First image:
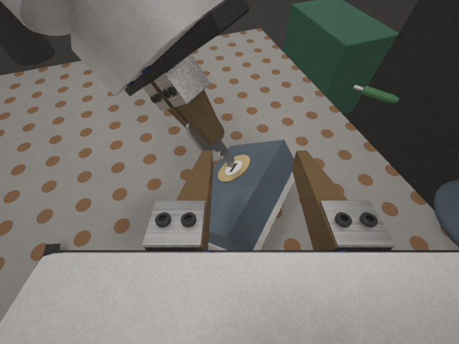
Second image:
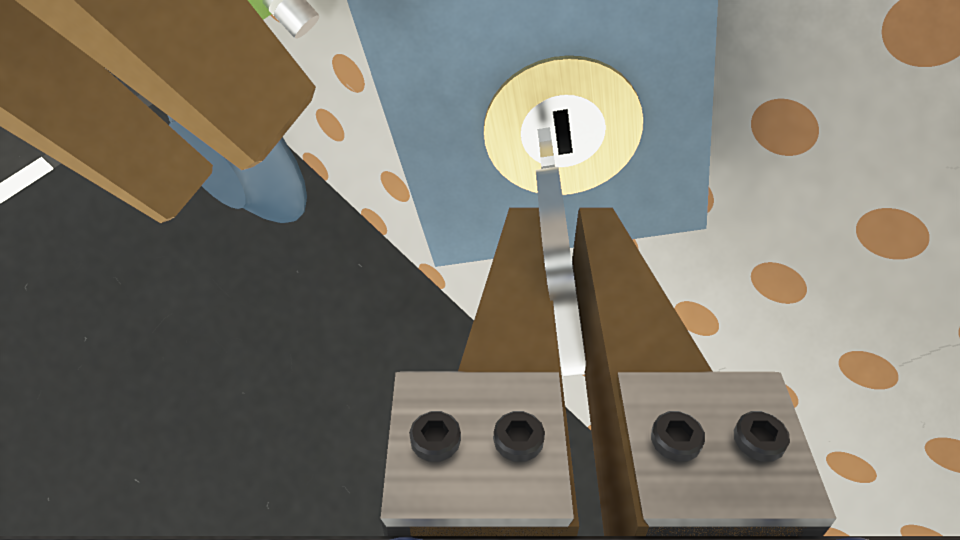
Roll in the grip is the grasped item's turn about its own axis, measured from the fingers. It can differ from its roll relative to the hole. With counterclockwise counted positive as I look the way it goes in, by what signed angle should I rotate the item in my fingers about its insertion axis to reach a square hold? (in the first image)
-11.0°

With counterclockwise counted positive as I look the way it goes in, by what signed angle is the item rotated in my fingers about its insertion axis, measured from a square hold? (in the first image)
11.0°

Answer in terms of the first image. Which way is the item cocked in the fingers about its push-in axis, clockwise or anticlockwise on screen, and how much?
anticlockwise, 11.0°

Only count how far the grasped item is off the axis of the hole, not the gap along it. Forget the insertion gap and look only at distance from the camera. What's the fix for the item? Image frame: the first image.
Move it away from the camera.

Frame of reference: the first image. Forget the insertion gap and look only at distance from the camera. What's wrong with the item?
Too close to the camera.

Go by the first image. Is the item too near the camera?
Yes
